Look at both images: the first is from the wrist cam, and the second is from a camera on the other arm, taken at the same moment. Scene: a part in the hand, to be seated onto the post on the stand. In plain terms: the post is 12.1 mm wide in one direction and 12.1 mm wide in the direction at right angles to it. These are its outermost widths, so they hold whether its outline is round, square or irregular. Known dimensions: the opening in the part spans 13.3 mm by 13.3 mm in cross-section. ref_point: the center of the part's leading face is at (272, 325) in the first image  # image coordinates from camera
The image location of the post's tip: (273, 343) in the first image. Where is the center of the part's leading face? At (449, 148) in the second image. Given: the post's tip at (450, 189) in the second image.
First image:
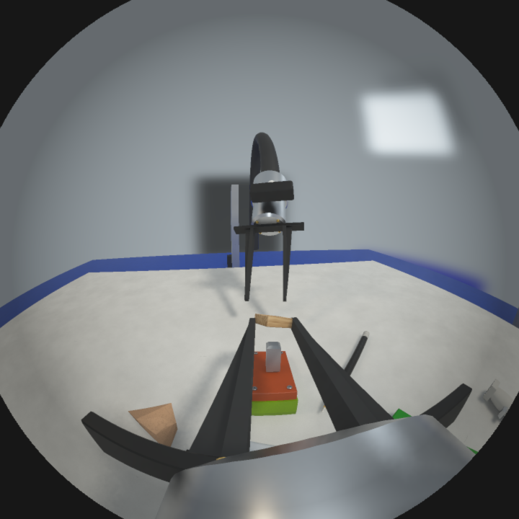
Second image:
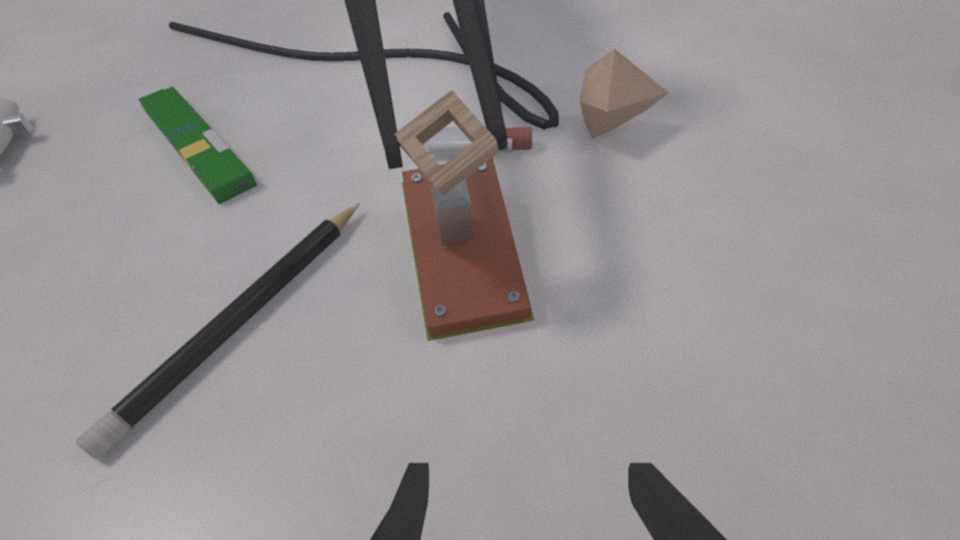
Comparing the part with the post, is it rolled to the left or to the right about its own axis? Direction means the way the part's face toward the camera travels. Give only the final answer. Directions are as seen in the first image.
right
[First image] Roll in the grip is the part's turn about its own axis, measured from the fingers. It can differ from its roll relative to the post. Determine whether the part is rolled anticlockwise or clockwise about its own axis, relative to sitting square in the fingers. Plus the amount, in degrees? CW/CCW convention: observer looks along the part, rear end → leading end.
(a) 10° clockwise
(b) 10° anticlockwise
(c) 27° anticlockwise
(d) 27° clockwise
c
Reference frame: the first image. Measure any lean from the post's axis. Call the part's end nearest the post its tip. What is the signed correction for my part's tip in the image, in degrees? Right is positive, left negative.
7°
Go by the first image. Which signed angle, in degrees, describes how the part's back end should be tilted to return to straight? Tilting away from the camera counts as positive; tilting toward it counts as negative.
-15°
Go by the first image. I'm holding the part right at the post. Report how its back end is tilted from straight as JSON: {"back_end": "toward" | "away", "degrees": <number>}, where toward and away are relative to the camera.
{"back_end": "away", "degrees": 15}
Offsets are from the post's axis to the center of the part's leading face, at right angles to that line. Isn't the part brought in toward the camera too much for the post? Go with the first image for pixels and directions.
Yes
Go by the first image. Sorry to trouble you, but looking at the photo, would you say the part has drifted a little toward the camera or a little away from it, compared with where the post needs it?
toward
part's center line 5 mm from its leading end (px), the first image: (273, 319)
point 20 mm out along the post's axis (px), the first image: (273, 322)
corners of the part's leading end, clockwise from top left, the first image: (253, 322), (276, 324), (292, 328), (266, 326)
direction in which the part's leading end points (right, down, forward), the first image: [-0.14, 0.96, -0.25]
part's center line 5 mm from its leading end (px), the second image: (446, 142)
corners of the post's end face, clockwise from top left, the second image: (436, 181), (459, 177), (463, 196), (440, 200)
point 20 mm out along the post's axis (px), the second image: (445, 151)
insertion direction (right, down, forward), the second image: [0.03, 0.47, 0.88]
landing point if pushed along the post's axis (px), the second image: (453, 182)
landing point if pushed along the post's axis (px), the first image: (271, 345)
